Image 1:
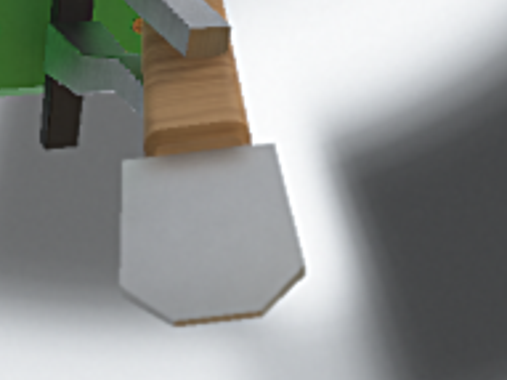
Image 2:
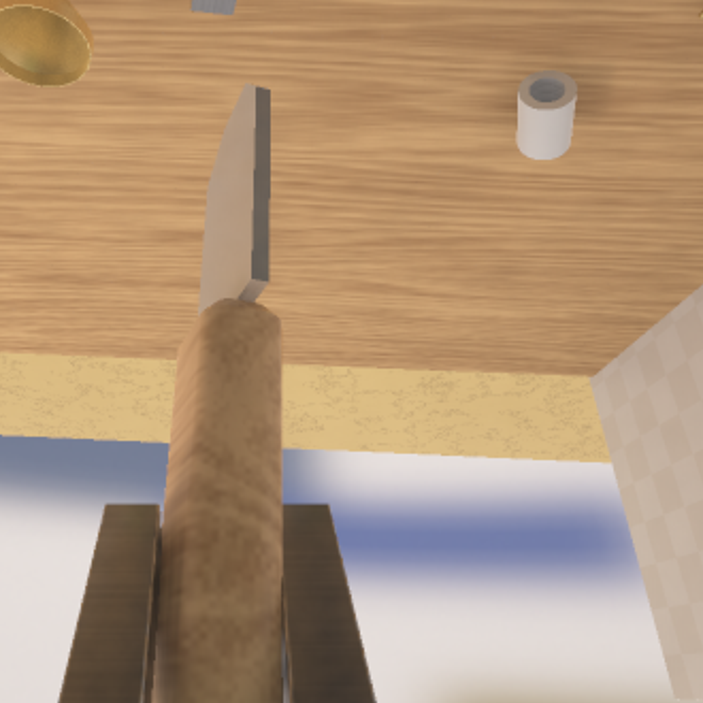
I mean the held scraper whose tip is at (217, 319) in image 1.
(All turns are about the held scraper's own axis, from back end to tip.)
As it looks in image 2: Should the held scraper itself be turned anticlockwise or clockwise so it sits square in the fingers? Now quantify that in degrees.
Anticlockwise, 16°
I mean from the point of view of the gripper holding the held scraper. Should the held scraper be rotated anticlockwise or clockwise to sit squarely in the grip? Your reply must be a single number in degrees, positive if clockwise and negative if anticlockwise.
-16
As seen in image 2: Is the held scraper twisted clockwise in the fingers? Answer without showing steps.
Yes
